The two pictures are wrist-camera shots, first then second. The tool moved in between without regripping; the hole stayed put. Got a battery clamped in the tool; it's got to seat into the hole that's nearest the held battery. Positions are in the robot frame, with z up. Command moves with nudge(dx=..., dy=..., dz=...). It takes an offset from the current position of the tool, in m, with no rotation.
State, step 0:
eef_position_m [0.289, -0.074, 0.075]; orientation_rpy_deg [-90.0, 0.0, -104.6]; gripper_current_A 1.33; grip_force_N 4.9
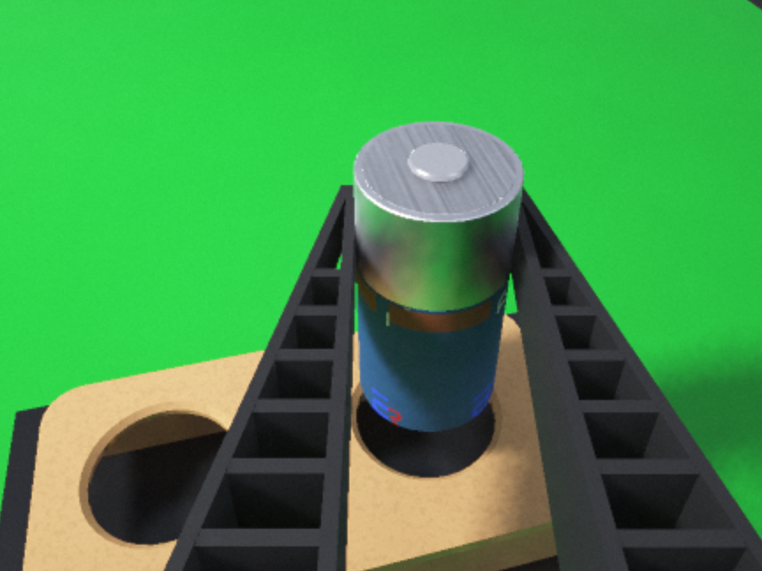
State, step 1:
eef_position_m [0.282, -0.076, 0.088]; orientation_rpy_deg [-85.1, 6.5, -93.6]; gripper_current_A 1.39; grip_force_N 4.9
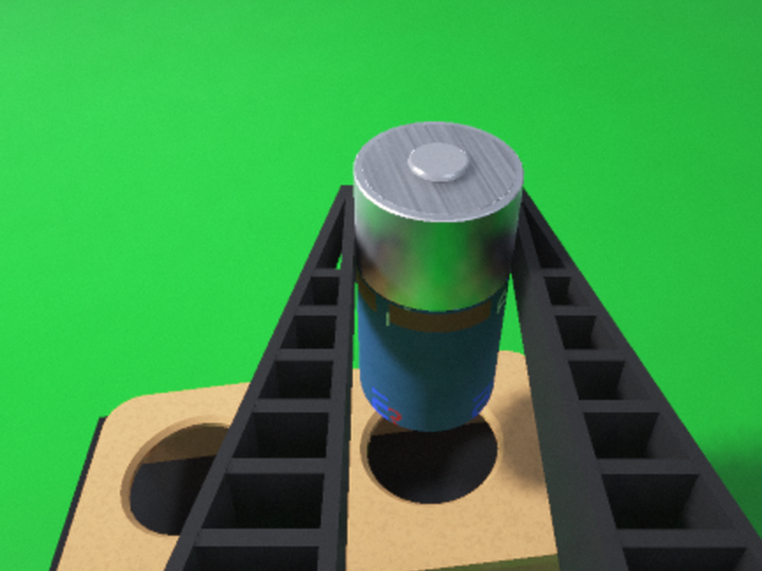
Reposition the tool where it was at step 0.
nudge(dx=0.007, dy=0.002, dz=-0.013)

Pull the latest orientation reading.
[-85.1, 6.5, -93.6]

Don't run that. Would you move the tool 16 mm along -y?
nudge(dx=0.000, dy=-0.016, dz=0.000)
